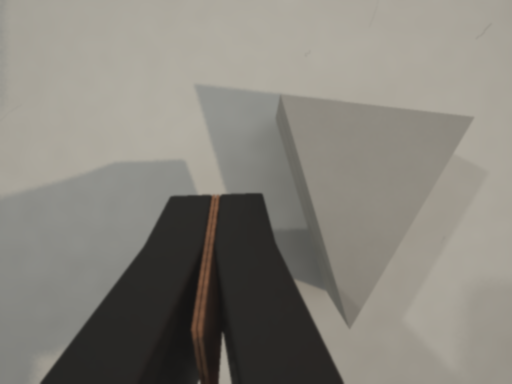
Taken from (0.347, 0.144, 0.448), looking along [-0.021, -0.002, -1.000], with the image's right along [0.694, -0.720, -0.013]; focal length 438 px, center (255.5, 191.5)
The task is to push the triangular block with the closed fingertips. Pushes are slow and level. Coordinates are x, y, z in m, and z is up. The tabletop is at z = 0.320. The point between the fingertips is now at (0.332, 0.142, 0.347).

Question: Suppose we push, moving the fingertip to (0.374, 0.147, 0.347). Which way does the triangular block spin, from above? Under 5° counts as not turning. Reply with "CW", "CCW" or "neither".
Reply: CW

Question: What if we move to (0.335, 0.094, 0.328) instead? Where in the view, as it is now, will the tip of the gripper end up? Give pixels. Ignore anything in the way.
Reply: (362, 341)

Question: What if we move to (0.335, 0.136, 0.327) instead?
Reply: (250, 237)

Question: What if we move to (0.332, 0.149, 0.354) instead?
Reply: (193, 220)

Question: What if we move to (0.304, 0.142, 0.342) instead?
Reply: (143, 317)
